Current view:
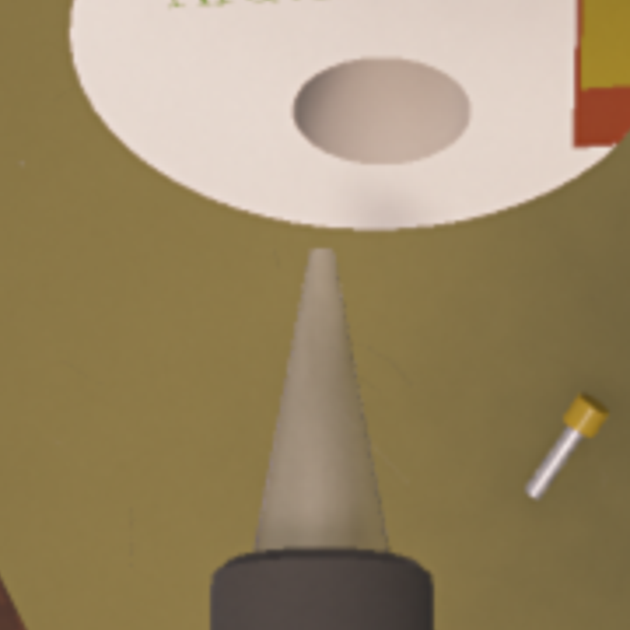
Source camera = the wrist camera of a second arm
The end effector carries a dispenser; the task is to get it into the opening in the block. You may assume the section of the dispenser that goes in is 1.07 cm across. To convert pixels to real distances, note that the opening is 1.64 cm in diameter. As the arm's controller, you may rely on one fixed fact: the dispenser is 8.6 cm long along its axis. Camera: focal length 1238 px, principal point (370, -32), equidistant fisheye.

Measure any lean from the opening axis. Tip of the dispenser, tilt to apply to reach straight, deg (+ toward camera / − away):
-4°
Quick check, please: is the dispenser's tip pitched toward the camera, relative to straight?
Yes
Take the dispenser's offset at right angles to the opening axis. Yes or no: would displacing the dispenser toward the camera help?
Yes
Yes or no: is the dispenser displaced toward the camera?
No
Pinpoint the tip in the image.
(322, 253)
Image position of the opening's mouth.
(381, 114)
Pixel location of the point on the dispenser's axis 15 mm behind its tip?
(321, 420)
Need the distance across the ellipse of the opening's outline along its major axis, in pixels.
179
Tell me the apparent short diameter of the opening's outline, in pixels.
107
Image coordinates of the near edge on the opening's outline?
(384, 57)
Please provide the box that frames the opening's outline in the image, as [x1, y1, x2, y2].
[292, 57, 471, 165]
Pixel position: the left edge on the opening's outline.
(292, 112)
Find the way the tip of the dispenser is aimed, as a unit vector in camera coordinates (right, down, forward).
[-0.02, -0.77, 0.64]
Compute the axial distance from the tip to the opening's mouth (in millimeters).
14.4
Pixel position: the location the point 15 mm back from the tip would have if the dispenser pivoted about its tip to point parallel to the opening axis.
(316, 415)
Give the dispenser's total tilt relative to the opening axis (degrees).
4
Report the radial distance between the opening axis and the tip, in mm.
5.0
